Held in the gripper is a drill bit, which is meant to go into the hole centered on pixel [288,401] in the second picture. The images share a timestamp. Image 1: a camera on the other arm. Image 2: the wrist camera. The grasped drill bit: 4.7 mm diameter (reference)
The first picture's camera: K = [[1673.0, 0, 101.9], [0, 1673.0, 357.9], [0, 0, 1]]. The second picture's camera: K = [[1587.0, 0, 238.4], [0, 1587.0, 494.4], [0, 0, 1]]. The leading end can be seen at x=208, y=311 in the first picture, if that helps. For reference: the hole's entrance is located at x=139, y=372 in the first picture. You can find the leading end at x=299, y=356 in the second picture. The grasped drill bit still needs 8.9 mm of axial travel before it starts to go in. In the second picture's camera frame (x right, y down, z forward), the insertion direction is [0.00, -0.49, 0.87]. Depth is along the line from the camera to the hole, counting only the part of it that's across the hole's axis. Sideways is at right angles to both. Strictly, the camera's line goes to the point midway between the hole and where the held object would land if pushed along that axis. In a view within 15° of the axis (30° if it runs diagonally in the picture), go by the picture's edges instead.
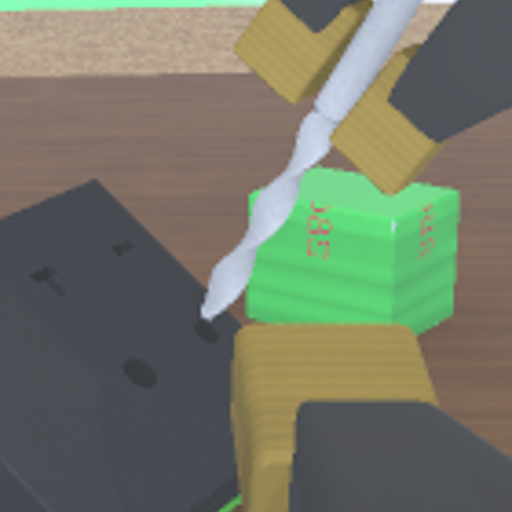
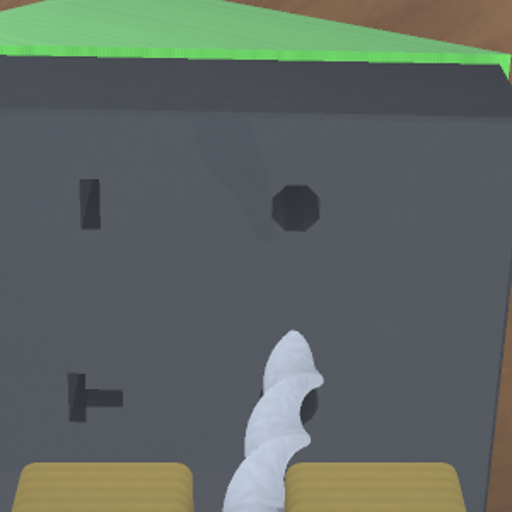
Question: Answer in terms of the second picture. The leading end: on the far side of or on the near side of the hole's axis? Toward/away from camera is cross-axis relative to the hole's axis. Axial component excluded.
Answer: near side
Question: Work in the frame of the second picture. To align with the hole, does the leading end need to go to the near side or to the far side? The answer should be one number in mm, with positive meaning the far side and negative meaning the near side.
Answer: 8.2
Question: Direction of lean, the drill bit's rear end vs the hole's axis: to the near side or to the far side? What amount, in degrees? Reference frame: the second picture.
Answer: 5° to the near side
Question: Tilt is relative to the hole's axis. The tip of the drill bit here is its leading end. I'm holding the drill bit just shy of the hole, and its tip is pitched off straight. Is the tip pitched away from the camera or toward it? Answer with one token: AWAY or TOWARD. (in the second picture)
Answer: AWAY
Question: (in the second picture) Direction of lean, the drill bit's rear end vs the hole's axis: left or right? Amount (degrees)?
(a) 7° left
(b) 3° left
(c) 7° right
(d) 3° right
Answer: a
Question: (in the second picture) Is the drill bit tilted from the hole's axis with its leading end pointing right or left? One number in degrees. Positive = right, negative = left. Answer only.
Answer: 7
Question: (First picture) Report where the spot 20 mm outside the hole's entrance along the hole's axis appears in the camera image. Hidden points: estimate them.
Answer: x=221, y=269
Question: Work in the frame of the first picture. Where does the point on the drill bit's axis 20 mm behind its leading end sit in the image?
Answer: x=283, y=189
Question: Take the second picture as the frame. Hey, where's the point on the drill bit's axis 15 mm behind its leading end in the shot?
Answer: x=279, y=430
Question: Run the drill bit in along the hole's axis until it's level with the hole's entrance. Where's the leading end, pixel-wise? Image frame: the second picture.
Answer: x=295, y=313
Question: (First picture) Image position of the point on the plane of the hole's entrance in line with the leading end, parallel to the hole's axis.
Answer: x=174, y=354
